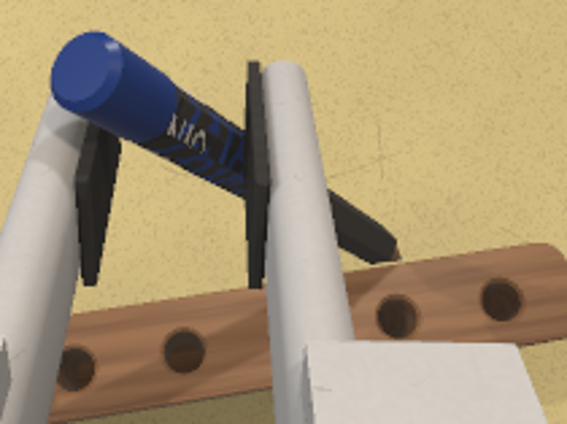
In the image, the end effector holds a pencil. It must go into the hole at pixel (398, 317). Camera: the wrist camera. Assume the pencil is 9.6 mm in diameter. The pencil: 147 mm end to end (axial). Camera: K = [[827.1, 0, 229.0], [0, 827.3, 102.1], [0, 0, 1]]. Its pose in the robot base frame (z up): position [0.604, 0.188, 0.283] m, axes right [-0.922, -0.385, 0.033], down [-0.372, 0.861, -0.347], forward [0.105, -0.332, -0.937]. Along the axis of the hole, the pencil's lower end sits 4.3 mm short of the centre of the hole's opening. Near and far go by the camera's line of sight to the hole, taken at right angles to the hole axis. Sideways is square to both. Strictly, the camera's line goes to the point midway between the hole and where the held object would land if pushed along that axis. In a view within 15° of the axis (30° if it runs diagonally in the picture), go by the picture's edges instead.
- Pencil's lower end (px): x=400, y=258
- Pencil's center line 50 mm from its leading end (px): x=343, y=225
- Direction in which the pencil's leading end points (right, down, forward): [0.42, 0.30, 0.86]
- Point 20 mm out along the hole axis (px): x=417, y=309
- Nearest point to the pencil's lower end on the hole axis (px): x=402, y=316
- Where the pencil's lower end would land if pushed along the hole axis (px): x=396, y=261
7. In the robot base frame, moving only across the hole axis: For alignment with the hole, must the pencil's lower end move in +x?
No
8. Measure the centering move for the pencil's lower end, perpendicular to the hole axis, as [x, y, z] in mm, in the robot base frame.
[-5.1, 13.7, 0.0]
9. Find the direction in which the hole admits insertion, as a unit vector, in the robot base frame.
[0.00, 0.00, -1.00]
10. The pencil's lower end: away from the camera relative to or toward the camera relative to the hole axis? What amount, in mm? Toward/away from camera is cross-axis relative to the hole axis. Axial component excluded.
Away, 7.8 mm
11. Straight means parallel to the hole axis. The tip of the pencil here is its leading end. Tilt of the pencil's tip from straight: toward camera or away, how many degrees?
Away, 24°
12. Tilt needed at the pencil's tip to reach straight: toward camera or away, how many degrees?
Toward, 24°
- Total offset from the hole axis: 14.7 mm
